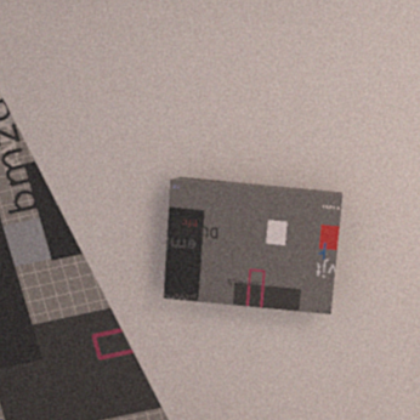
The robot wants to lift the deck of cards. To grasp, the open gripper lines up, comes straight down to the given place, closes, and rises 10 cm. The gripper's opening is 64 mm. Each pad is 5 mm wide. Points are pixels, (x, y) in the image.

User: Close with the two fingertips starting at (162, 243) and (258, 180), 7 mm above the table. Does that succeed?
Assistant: No
